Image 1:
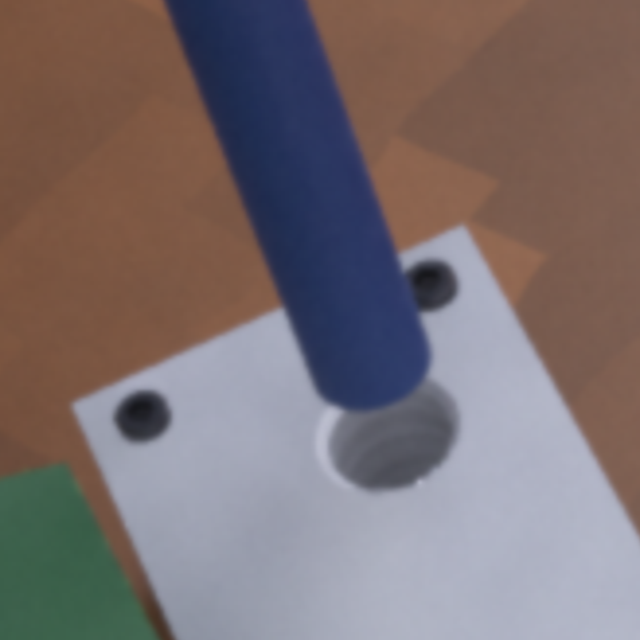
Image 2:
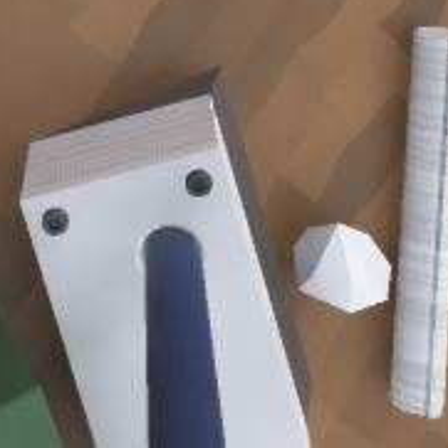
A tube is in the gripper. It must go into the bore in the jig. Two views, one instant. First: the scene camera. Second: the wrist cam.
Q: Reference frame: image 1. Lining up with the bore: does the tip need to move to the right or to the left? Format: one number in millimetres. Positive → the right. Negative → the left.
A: -0.9
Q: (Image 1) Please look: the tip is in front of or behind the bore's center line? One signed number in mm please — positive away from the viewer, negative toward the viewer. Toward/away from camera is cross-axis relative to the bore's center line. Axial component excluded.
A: 2.2
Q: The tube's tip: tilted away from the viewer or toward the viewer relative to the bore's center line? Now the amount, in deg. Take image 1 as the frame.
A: 4 degrees toward
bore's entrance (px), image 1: (387, 432)
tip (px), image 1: (371, 364)
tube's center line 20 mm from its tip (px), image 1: (314, 211)
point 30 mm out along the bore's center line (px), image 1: (304, 222)
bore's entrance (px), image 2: (169, 256)
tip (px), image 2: (173, 262)
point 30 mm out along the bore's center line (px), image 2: (175, 339)
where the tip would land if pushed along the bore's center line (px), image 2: (172, 245)
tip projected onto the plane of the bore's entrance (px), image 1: (389, 411)
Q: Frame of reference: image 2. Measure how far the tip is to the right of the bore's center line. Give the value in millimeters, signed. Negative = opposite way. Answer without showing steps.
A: 0.6
